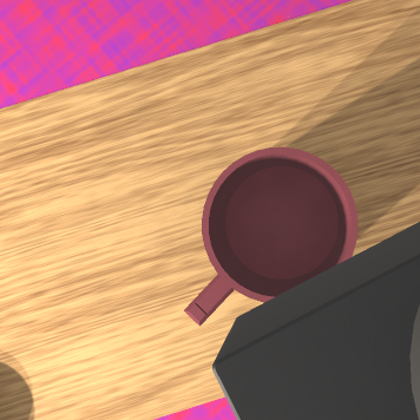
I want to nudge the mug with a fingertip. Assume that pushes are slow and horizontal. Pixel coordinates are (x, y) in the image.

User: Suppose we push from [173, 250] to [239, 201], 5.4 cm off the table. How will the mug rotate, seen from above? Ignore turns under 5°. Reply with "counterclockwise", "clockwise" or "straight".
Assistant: clockwise
